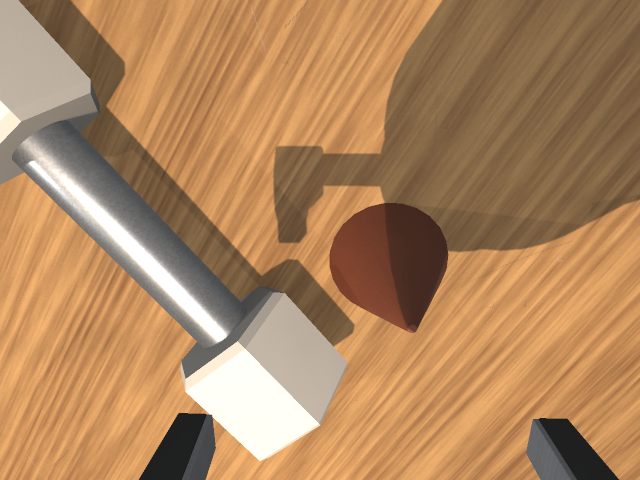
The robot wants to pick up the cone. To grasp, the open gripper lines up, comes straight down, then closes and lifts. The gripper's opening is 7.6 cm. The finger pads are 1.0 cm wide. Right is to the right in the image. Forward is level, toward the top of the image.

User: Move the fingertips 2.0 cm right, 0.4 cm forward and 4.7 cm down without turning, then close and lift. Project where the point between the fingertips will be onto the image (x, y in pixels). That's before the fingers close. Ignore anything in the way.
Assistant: (417, 319)

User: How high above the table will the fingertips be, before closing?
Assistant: 5.5 cm

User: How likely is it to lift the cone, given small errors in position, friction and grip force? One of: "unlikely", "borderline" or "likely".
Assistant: likely

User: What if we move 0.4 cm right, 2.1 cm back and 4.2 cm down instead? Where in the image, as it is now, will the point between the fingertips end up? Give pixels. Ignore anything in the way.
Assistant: (369, 390)

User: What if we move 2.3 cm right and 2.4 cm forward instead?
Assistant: (479, 348)

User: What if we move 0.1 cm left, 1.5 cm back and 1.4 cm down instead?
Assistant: (360, 438)

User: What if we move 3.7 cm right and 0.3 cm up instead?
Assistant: (531, 444)

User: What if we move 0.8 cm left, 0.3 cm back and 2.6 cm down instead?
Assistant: (336, 376)

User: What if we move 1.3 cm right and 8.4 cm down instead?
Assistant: (382, 285)

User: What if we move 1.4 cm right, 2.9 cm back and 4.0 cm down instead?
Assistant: (397, 412)
